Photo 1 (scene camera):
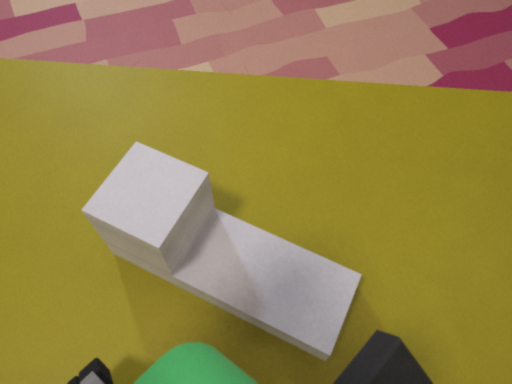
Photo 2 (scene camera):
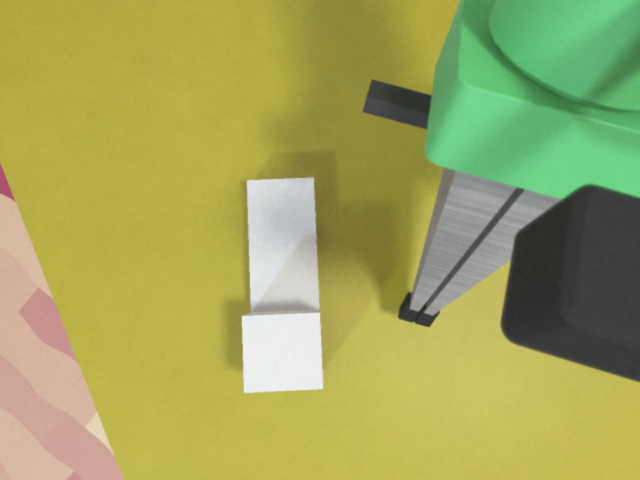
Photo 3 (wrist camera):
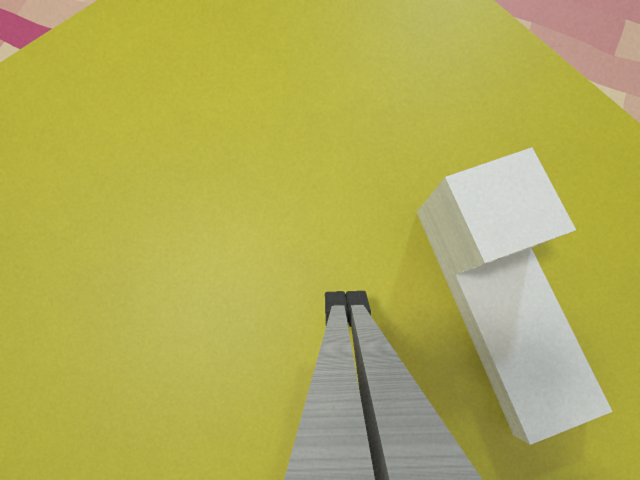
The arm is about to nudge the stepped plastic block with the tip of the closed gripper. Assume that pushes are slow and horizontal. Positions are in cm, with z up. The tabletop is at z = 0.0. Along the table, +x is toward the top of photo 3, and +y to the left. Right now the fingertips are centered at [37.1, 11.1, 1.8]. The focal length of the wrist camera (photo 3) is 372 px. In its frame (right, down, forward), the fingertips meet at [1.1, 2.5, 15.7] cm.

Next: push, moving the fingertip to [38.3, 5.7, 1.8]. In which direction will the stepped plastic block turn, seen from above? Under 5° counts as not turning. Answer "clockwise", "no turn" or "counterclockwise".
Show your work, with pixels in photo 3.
The push goes from [345, 299] to [470, 271].
In photo 3, it goes mostly right.
The center of mass is at [499, 266].
The push's line passes through the center of mass.
Pushing right, through the center of mass, slides it with almost no turn.
Answer: no turn

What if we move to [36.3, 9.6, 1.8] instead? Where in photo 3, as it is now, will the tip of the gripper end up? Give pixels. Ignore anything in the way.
[382, 318]

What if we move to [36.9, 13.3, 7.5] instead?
[279, 291]
